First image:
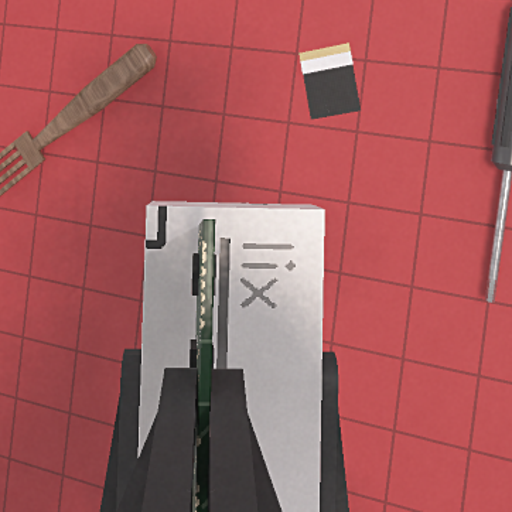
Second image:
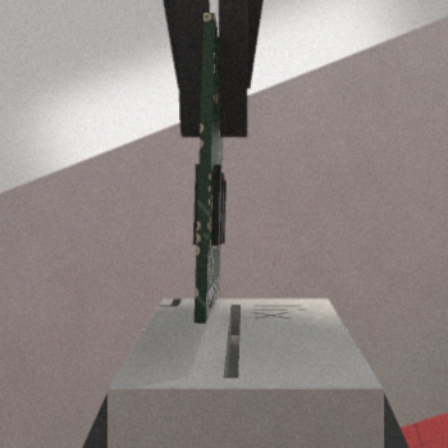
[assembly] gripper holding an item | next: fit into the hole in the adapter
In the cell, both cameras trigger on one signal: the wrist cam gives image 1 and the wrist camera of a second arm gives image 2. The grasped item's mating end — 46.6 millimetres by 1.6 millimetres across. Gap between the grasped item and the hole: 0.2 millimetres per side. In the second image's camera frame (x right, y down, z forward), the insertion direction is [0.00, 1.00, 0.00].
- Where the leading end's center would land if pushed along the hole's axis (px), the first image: [199, 352]
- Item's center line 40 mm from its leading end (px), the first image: [204, 404]
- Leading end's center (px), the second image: [209, 306]

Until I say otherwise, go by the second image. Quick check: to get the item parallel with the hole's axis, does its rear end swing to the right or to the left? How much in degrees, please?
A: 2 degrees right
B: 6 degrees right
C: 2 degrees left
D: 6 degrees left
C

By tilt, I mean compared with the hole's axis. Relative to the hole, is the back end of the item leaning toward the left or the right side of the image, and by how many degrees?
Toward the right side, 2 degrees
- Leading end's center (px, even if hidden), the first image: [199, 357]
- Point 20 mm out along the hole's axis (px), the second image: [233, 207]
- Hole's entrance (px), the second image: [233, 333]
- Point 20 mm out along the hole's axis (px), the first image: [223, 401]

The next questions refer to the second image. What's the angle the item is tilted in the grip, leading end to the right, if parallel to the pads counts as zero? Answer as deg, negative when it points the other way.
-1

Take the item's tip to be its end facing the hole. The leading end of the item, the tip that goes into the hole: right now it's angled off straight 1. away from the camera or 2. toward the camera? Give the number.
2

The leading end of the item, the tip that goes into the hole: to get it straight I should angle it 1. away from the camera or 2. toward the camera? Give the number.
1
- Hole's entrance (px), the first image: [221, 367]
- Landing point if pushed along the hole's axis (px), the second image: [209, 329]

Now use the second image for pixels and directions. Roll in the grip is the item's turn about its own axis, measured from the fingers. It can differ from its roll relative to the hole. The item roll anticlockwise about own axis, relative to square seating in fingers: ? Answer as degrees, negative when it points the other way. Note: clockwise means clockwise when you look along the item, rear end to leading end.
0

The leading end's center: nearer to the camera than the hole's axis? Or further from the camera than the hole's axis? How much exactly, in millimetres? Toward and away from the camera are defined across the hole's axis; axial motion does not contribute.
Further, 3 mm

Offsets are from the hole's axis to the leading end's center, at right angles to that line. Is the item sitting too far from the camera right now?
Yes
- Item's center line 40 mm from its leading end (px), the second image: [216, 64]
